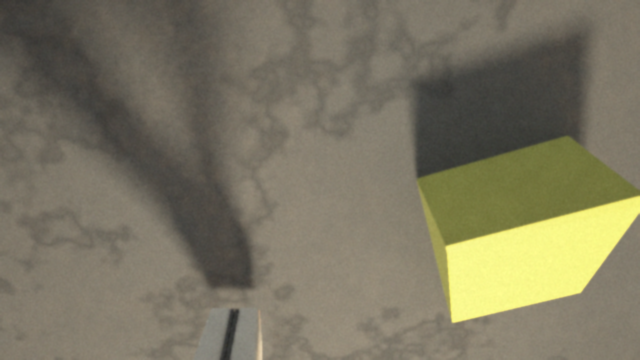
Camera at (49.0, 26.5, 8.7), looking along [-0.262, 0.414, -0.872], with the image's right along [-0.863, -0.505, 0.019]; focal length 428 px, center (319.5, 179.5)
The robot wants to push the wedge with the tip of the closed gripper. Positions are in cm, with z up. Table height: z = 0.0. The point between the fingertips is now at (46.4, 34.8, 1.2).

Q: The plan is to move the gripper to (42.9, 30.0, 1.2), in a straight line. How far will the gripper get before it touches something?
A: About 4.4 cm
